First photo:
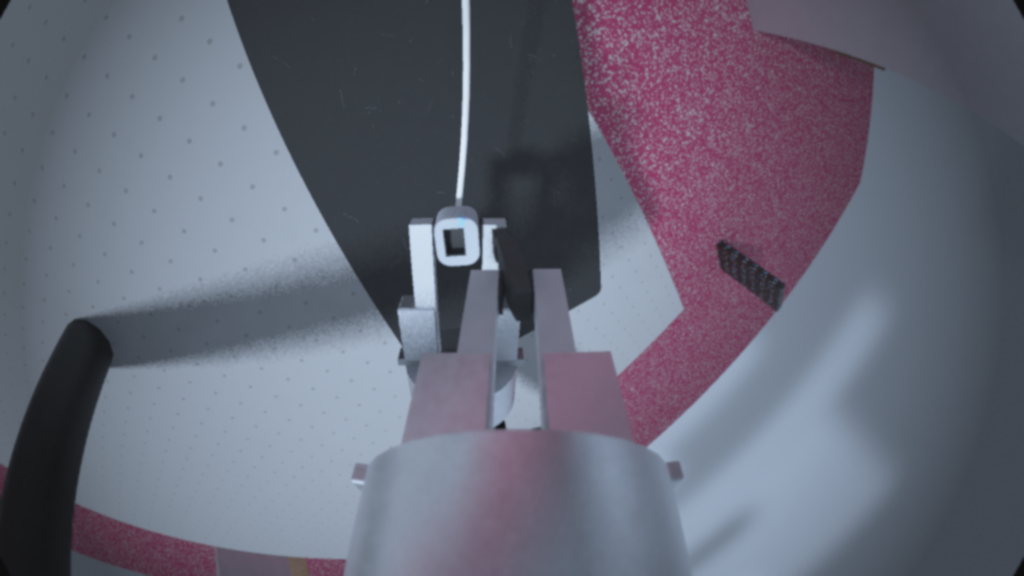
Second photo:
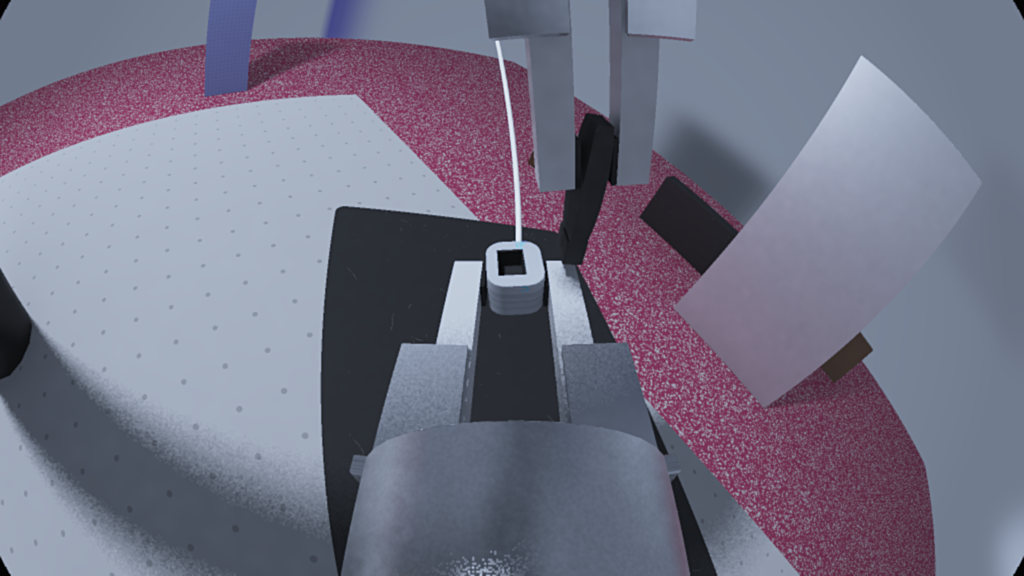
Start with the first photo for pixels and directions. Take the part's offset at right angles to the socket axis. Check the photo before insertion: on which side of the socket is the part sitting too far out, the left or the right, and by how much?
The right, 24.3 mm
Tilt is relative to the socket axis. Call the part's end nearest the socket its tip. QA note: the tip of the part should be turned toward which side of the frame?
Right
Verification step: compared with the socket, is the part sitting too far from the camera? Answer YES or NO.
NO
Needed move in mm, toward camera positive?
-2.4 mm
